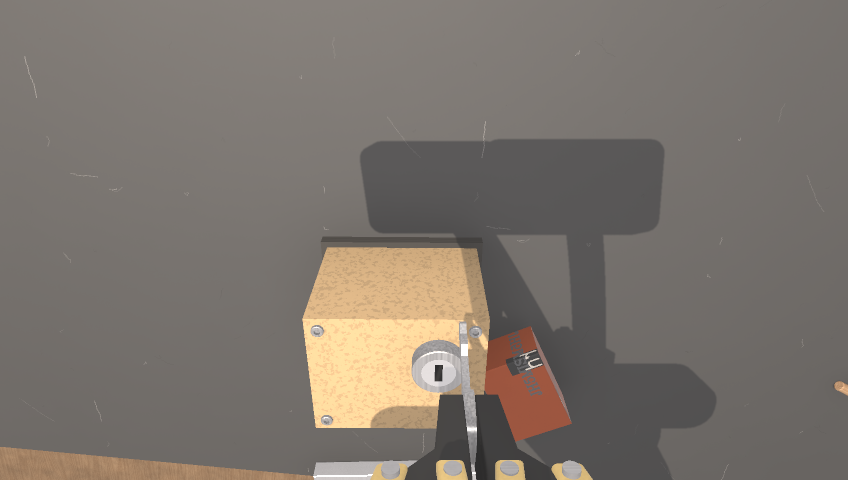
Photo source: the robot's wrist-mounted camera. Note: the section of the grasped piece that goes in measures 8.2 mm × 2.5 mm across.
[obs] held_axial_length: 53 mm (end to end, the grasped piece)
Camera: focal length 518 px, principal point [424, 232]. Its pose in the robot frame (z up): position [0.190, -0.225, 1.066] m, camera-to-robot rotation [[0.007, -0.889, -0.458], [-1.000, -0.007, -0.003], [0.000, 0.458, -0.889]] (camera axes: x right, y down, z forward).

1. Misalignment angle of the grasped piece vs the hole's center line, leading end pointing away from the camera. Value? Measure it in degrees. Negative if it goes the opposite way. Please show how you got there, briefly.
Leading end at [462, 323]
50 mm back along its center line: [469, 448]
If it were straight, that would be at [473, 428]
The difference has a component of 22.3 px further from the camera
At about 2.37 px/mm, that's 22.3 / 2.37 = 9.4 mm
Its back end leans asin(9.4 / 50) = 11° that way, so its leading end points nearer to the camera
So: -11
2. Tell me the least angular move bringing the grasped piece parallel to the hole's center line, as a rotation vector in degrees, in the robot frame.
[1, 11, 0]
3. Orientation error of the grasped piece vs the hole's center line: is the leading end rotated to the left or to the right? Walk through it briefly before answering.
Leading end at [462, 323]
50 mm back along its center line: [469, 448]
If it were straight, that would be at [473, 428]
The difference has a component of 5.2 px to the left
At about 3.37 px/mm, that's 5.2 / 3.37 = 1.5 mm
Its back end leans asin(1.5 / 50) = 2° that way, so its leading end points to the right
So: Right
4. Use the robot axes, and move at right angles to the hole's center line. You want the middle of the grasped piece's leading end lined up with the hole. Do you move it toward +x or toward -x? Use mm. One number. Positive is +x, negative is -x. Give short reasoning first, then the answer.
Move to the right ≈ -10.6 mm, along [0.08, -1.00, 0.00]
Move further from the camera ≈ 25.8 mm, along [-1.00, -0.08, 0.00]
x: -10.6 × 0.08 + 25.8 × -1.0 = -26.6 mm
So: -26.6
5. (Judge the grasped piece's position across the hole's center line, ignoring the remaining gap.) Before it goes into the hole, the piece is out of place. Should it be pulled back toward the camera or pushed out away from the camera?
Pushed out
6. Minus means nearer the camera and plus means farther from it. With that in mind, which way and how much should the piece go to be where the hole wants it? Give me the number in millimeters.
+25.8 mm
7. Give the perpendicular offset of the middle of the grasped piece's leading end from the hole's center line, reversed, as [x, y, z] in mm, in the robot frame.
[-26.6, 8.4, 0.0]
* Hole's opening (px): [438, 373]
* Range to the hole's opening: 21.8 cm
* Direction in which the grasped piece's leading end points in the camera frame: [0.02, -0.62, 0.79]
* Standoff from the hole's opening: 2.1 mm
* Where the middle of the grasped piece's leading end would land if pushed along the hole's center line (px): [462, 320]
